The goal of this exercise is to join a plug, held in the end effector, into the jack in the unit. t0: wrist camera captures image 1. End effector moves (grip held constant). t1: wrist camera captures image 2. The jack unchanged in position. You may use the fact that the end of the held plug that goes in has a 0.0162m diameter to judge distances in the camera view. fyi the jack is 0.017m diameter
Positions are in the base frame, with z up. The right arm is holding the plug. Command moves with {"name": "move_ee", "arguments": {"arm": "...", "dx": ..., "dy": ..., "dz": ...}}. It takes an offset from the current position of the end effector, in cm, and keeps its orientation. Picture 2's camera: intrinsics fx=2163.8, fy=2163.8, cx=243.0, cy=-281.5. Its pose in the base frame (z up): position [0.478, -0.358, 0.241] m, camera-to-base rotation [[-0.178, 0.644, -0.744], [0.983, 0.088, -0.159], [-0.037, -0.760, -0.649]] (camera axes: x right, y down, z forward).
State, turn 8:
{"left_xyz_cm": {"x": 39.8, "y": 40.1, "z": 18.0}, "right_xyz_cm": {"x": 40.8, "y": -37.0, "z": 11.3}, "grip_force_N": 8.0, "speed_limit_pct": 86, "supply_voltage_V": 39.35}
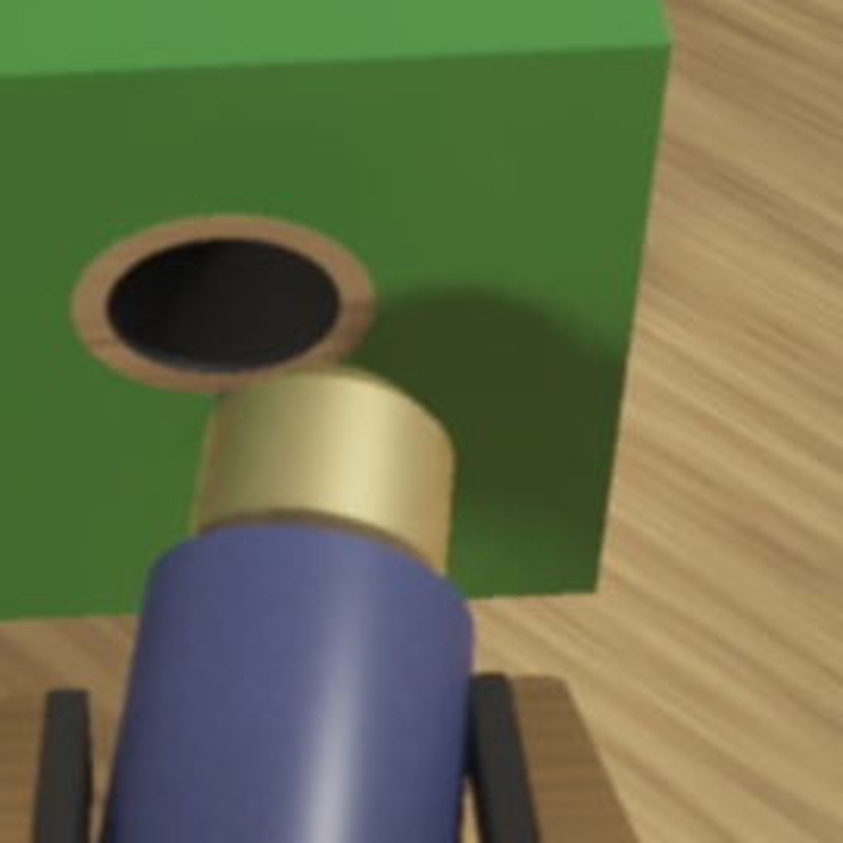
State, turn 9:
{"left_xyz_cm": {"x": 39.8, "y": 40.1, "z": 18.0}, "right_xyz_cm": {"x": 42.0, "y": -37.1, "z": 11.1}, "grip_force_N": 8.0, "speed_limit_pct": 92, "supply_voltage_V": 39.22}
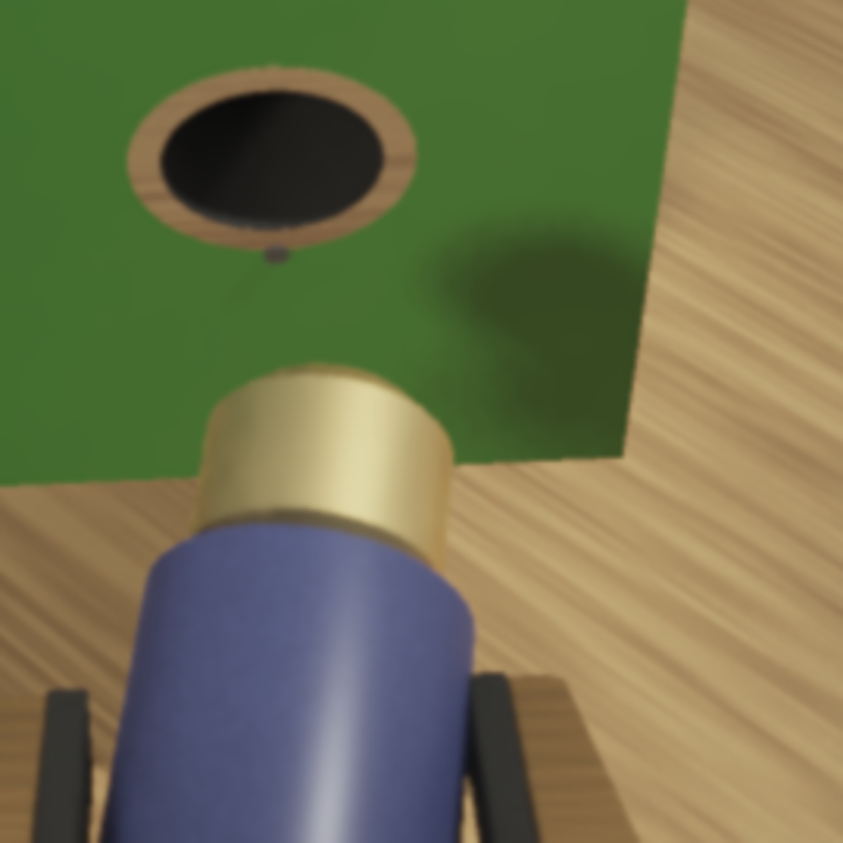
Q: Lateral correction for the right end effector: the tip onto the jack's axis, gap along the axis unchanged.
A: {"name": "move_ee", "arguments": {"arm": "right", "dx": 0.1, "dy": -0.3, "dz": -0.2}}
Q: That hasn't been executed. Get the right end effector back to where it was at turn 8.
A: {"name": "move_ee", "arguments": {"arm": "right", "dx": -1.2, "dy": 0.1, "dz": 0.2}}
